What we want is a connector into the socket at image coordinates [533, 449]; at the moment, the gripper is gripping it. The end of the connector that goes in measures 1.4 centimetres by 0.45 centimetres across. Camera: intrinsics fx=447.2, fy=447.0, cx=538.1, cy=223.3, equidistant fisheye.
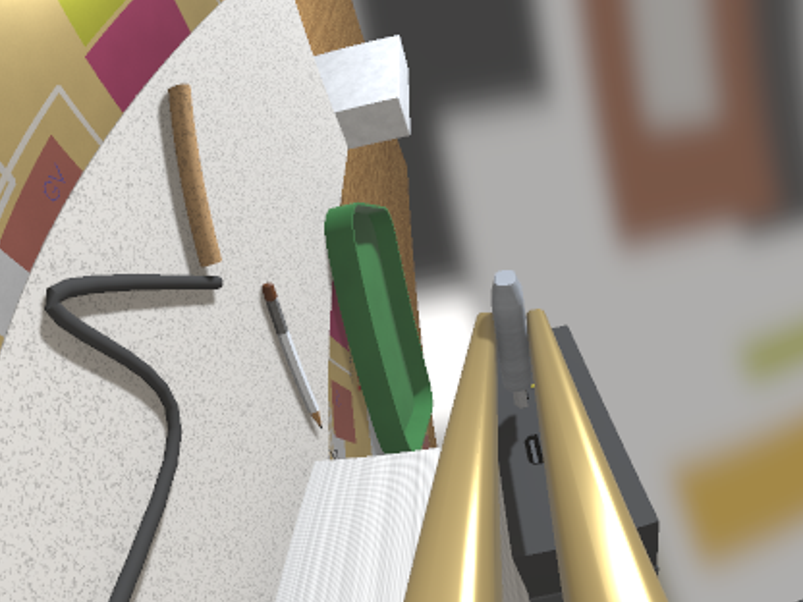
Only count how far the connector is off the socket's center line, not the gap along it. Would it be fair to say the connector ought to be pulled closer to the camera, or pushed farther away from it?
pulled

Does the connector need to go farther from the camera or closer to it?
Closer to the camera, by 19.9 mm.

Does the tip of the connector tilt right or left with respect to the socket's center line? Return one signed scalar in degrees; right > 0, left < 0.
-4.1

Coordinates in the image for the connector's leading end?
x=520, y=396

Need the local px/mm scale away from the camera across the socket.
2.1

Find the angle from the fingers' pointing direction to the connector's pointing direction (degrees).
87.9°

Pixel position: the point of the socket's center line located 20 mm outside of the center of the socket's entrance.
x=522, y=406

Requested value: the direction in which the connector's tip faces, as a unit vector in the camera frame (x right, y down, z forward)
[0.08, 0.95, 0.30]

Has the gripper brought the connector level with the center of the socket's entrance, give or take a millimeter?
no

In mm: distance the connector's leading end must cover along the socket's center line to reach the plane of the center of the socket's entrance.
8.5 mm

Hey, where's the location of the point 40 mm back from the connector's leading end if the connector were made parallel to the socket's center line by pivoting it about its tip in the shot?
x=498, y=299

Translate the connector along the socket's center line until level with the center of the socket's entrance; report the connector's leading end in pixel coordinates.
x=524, y=413

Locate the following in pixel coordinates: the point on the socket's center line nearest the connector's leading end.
x=529, y=432
